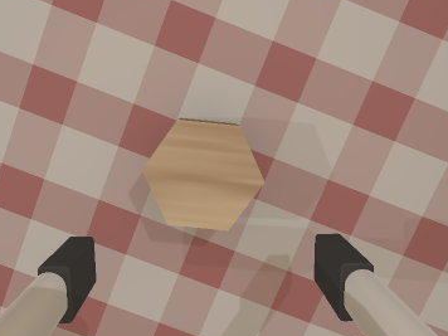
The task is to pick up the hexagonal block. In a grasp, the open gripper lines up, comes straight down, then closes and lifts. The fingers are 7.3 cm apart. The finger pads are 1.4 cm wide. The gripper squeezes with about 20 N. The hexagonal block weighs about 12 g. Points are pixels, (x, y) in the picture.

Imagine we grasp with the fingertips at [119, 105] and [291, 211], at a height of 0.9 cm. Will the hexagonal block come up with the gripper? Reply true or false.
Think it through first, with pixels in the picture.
Way in: clear.
The fingers overlap it by 0.9 cm from their tips.
Width at the pads: 3.6 cm
Once gripped, the pads press on it head-on.
Weight: about 12 g
Center of mass: [203, 171], 0.5 cm horizontally from the middle of where it's gripped
The pads can hold that.
Answer: true
